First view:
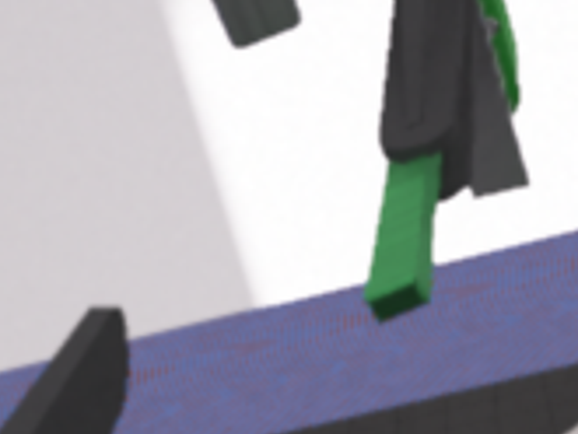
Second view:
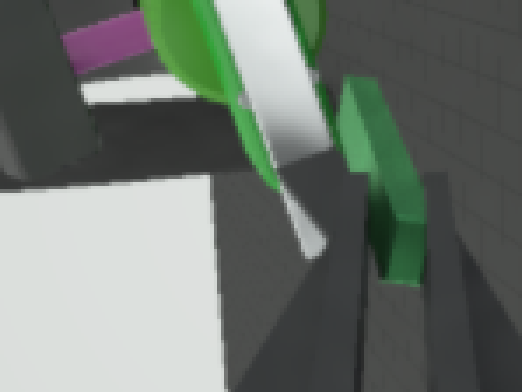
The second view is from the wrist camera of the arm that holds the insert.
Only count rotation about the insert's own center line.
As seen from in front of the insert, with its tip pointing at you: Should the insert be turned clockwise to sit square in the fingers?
yes
